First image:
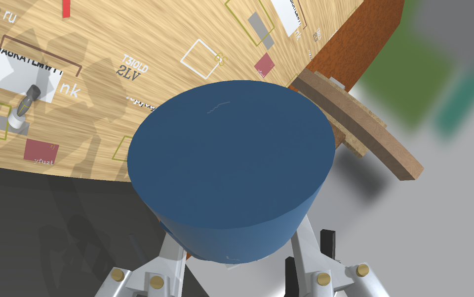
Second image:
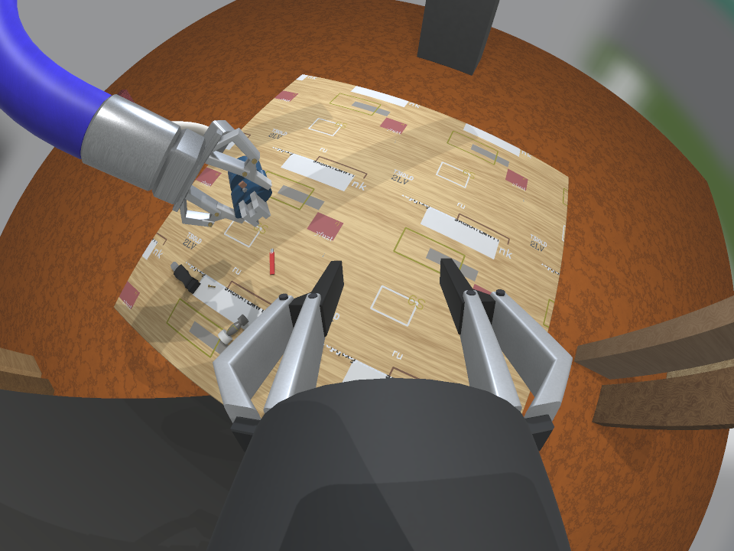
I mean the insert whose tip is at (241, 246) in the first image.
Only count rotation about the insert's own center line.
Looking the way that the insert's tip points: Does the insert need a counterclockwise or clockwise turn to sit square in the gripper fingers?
clockwise
